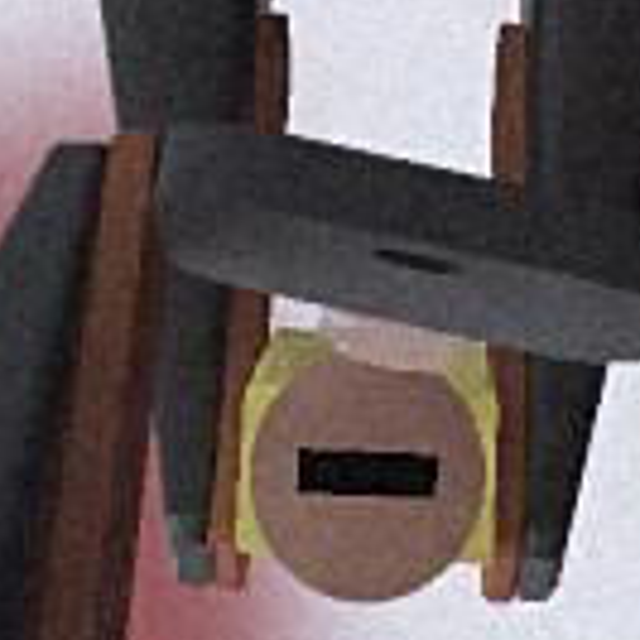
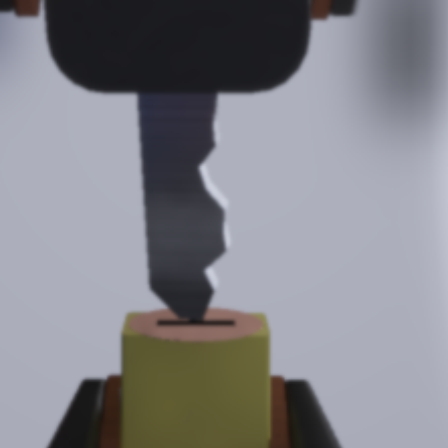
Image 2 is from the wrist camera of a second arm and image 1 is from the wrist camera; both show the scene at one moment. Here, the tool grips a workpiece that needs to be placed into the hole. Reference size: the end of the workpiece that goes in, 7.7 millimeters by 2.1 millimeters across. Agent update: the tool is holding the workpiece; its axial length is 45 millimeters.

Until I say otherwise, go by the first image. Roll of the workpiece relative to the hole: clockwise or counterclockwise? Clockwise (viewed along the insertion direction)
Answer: Clockwise

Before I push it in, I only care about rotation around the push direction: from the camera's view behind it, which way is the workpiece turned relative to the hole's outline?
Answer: Clockwise

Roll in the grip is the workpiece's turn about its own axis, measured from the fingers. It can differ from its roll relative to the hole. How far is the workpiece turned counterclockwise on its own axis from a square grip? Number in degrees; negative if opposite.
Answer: -12

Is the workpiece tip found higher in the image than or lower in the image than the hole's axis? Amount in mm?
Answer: Higher, 7.2 mm

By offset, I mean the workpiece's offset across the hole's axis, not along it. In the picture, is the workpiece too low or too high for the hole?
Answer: It's too high in the picture.

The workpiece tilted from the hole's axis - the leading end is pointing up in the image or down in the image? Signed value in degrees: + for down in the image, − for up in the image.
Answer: 14

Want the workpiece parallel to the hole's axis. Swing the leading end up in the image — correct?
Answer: Yes

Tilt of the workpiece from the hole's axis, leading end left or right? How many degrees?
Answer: Left, 4 degrees

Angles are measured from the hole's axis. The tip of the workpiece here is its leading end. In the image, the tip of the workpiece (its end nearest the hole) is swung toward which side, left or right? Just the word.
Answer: left

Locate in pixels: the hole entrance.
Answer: [367, 473]

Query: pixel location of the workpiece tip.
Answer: [378, 346]

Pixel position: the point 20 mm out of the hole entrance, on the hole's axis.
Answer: [359, 548]

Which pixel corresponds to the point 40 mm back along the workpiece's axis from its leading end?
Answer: [425, 228]

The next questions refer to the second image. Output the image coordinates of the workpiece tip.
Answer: [193, 314]

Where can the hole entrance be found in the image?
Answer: [196, 323]

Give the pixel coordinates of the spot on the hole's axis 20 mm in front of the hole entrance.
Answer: [197, 128]

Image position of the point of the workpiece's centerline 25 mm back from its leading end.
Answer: [179, 58]

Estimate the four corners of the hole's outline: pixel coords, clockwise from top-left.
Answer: [157, 320], [234, 320], [235, 326], [156, 326]

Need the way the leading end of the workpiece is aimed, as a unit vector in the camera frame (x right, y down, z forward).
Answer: [0.04, 0.97, 0.25]

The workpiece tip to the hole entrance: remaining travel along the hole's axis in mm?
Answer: 2.7 mm

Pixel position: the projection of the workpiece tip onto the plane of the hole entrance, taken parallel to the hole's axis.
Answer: [192, 342]

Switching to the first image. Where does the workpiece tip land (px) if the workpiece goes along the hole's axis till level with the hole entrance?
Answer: [379, 339]
